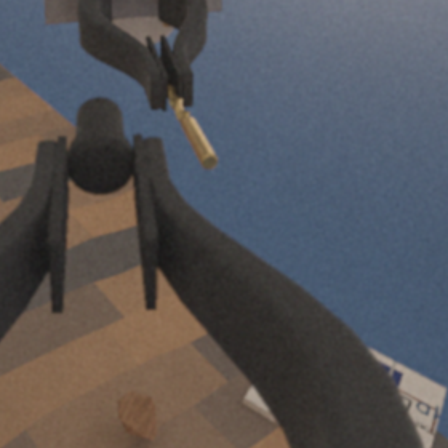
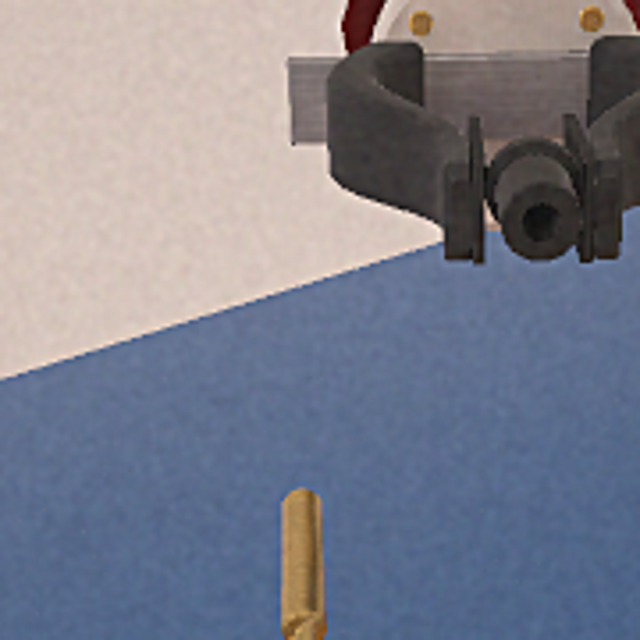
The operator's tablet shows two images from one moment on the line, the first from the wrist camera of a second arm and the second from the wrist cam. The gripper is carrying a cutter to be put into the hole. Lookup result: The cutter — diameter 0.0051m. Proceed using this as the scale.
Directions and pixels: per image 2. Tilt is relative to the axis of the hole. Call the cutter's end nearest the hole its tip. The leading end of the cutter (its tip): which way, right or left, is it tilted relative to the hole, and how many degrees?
Left, 5°

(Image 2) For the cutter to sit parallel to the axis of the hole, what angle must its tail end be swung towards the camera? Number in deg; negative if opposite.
4

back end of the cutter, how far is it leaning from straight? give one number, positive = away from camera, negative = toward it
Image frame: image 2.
+4°

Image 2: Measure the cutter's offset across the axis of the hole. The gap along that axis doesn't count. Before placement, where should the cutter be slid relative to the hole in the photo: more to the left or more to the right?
It should be slid more to the right.

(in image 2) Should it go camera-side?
Yes.
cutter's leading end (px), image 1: [209, 162]
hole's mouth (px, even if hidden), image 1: [99, 117]
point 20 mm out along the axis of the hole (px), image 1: [98, 83]
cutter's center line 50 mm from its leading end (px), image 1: [176, 101]
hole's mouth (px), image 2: [541, 223]
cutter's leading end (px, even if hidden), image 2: [302, 504]
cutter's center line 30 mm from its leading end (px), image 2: [304, 634]
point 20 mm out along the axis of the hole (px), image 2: [551, 264]
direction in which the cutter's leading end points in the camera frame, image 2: [-0.04, -0.50, 0.87]
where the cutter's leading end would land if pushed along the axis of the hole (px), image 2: [317, 424]
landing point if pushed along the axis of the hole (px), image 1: [227, 217]

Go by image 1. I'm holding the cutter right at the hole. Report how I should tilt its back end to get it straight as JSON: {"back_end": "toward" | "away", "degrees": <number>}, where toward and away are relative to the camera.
{"back_end": "toward", "degrees": 3}

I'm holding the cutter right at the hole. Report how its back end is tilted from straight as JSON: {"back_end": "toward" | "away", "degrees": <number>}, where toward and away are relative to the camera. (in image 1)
{"back_end": "away", "degrees": 3}
